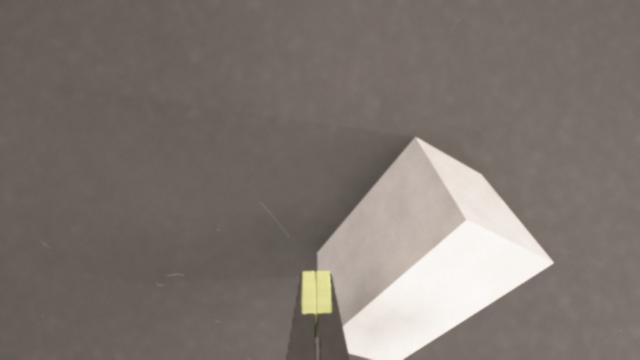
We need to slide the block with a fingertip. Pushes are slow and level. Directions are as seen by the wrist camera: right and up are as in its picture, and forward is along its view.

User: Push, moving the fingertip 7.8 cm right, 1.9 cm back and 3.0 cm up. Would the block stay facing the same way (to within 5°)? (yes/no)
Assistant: no

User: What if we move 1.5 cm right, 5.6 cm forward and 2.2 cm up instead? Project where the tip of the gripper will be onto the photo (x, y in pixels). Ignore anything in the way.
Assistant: (340, 220)

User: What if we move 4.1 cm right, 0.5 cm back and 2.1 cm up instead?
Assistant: (405, 240)

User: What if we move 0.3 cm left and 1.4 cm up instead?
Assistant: (308, 252)

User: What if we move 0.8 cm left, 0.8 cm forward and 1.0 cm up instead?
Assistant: (300, 257)

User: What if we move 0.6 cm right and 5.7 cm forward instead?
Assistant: (325, 253)
